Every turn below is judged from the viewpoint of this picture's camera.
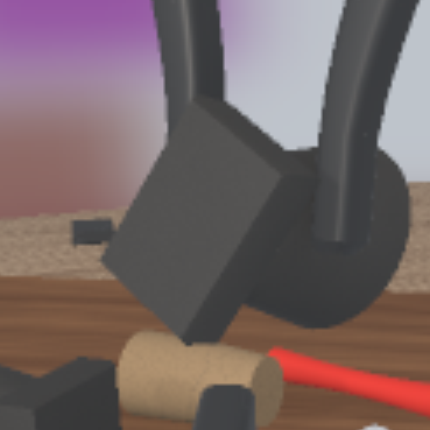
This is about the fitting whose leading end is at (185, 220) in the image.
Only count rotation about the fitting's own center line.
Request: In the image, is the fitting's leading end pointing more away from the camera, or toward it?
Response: Toward
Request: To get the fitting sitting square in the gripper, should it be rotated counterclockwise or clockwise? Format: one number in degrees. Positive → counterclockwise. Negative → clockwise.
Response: 31
